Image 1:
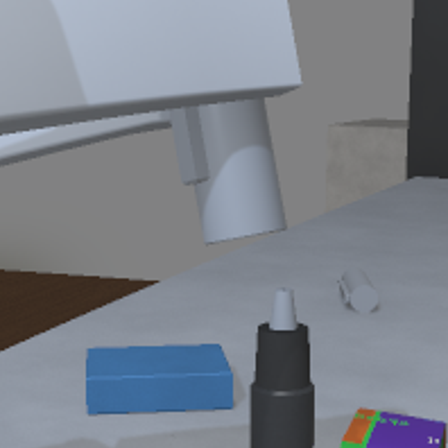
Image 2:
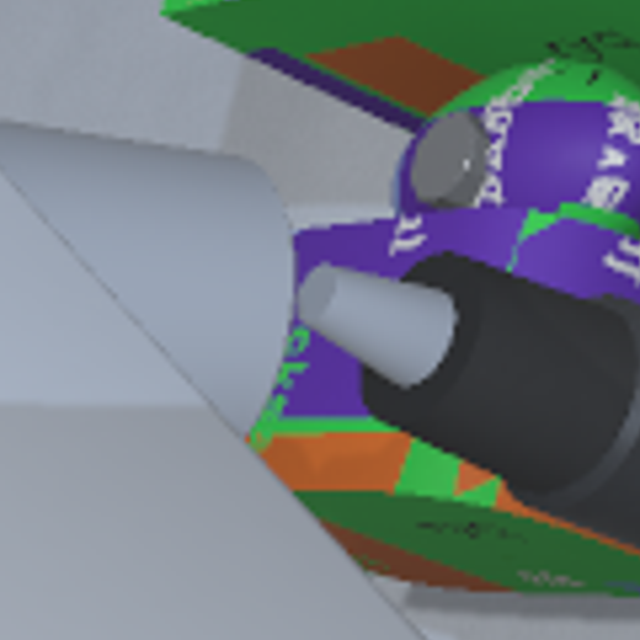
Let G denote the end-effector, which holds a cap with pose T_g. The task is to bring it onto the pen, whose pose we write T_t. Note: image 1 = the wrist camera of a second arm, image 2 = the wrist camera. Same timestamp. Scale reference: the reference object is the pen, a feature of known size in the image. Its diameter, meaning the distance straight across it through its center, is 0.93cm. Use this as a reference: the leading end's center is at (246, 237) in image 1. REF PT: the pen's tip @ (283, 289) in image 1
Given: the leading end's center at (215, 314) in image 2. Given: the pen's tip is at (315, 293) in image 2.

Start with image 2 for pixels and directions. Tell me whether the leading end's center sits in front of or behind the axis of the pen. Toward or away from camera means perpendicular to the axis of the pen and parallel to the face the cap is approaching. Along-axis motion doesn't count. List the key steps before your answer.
Image 2: leading end at (215, 314), pen at (315, 293)
Image 1: leading end at (246, 237), pen at (283, 289)
Let g be the gap along the axis, d the offset away from image 2's camera, and s the offset downward in image 2
s ≈ 2.5 mm
In image 2 it looks 3.4 mm out along the axis: 0.84 g + 0.55 d - 0.01 s = 3.4
In image 1 it looks -6.0 mm across the axis (right is positive): 0.47 d - 0.88 s = -6.0
Solving: g = 9.4 mm, d = -8.1 mm
Answer: in front
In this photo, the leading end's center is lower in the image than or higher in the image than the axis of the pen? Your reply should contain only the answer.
lower
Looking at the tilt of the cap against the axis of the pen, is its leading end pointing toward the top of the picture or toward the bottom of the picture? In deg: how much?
14° up
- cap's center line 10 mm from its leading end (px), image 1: (234, 174)
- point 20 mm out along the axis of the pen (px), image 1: (286, 166)
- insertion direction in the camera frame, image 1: [-0.04, 0.96, 0.29]
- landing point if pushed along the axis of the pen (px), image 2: (387, 386)
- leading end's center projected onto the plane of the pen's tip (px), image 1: (245, 296)
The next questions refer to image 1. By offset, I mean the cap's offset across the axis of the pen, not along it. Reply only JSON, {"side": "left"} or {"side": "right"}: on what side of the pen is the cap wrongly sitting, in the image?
{"side": "left"}
